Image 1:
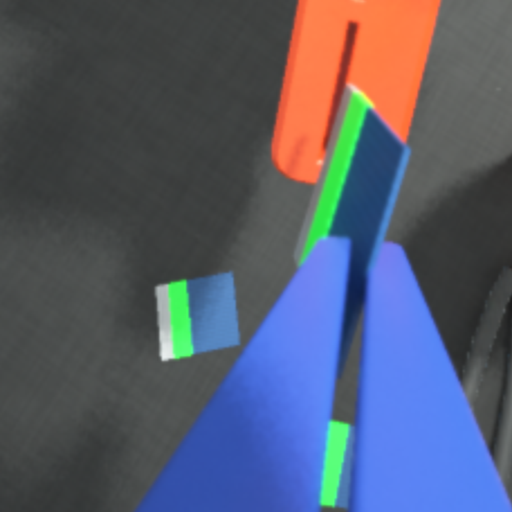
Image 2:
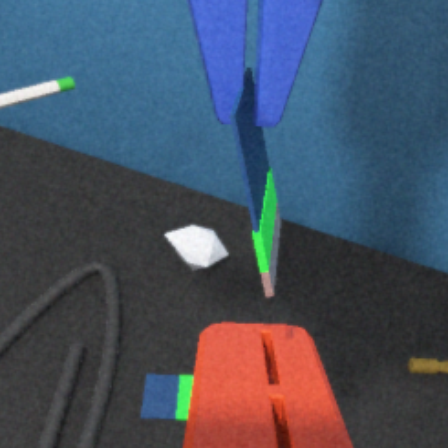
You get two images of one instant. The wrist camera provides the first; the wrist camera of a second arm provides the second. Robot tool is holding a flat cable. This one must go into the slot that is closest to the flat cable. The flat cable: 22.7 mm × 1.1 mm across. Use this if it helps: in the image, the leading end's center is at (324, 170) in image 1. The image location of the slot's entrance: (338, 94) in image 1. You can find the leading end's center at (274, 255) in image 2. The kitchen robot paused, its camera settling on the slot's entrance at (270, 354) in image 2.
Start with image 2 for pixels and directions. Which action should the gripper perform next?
Swing the flat cable's rear end 12 degrees right and 18 degrees away from the camera, pivoting on its leading end. Roll it 8 degrees counterclockwise, as seen from its rear end. Move the flat cable 2.4 mm towards the camera. Then guide it straight in.

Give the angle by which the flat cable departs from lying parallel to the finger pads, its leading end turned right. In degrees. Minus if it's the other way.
+16

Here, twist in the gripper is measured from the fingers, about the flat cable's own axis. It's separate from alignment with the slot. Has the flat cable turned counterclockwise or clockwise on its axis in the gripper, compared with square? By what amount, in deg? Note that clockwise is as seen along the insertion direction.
Clockwise, 12 degrees

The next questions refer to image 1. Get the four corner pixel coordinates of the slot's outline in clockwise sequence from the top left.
(347, 21), (358, 24), (328, 163), (318, 161)

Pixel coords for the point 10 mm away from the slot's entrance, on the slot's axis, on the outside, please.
(331, 132)

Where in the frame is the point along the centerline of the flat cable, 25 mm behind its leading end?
(371, 260)

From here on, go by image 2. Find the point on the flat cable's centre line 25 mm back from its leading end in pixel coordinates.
(242, 93)

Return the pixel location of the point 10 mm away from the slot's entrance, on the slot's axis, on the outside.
(273, 292)

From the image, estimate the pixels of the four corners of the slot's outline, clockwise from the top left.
(261, 330), (270, 331), (280, 384), (269, 384)

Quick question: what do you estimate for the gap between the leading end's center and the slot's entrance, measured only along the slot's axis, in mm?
15.1 mm

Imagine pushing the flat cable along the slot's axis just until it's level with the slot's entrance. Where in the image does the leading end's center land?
(268, 349)

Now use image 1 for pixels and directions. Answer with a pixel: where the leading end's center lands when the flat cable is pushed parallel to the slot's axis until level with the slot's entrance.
(335, 109)
